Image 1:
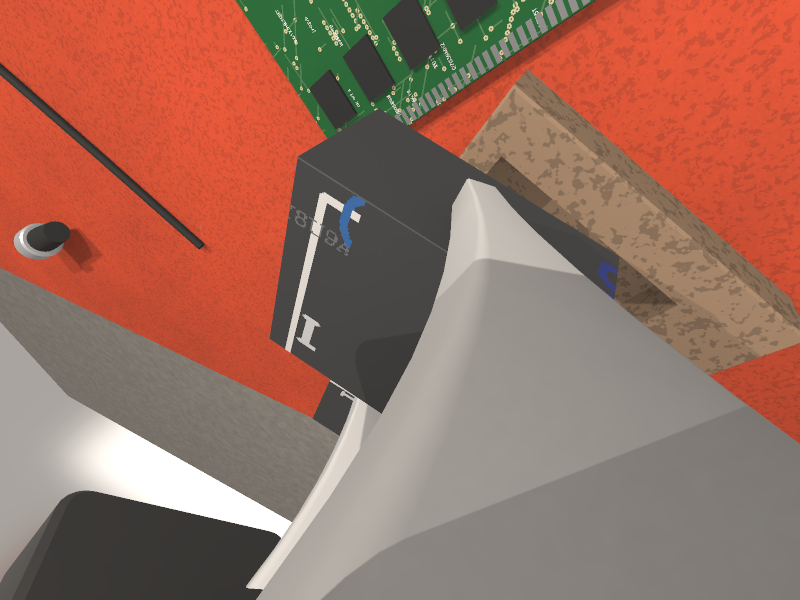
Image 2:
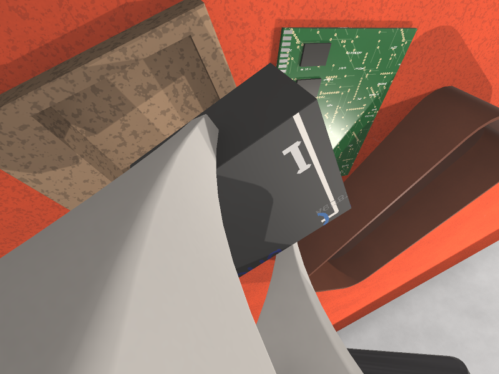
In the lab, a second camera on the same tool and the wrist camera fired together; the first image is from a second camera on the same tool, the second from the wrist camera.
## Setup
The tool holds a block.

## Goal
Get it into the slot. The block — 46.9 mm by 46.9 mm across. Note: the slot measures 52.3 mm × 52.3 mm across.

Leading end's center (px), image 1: (440, 270)
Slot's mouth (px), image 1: (511, 293)
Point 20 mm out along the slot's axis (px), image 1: (493, 344)
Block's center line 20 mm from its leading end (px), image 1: (398, 333)
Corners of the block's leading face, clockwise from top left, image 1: (379, 107), (619, 256), (481, 379), (327, 279)
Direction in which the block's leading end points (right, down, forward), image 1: [0.44, -0.61, 0.67]
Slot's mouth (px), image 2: (162, 140)
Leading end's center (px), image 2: (239, 166)
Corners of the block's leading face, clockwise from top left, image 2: (130, 164), (270, 62), (315, 167), (220, 229)
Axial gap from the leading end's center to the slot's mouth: 21.6 mm
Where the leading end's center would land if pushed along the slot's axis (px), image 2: (222, 132)
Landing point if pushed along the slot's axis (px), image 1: (469, 222)
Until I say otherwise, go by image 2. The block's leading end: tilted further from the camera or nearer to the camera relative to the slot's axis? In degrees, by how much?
Further, 2°
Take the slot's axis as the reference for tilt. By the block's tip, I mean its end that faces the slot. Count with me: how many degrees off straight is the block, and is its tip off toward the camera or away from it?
2 degrees, away from the camera.
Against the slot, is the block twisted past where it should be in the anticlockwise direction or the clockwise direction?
anticlockwise
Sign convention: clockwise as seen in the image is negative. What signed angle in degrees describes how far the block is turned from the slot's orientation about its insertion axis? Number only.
9
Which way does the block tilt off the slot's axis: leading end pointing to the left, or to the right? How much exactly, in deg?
Left, 1°
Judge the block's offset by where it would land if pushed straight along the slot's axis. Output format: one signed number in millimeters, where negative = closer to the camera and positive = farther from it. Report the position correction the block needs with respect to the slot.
-3.6
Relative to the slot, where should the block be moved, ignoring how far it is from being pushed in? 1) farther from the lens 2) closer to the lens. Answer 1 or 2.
2
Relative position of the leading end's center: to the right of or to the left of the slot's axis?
Right
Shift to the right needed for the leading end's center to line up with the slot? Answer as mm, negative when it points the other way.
-22.9
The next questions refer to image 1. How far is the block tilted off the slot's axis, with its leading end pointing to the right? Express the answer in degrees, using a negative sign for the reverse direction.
2
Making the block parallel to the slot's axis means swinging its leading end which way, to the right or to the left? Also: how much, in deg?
Left, 2°
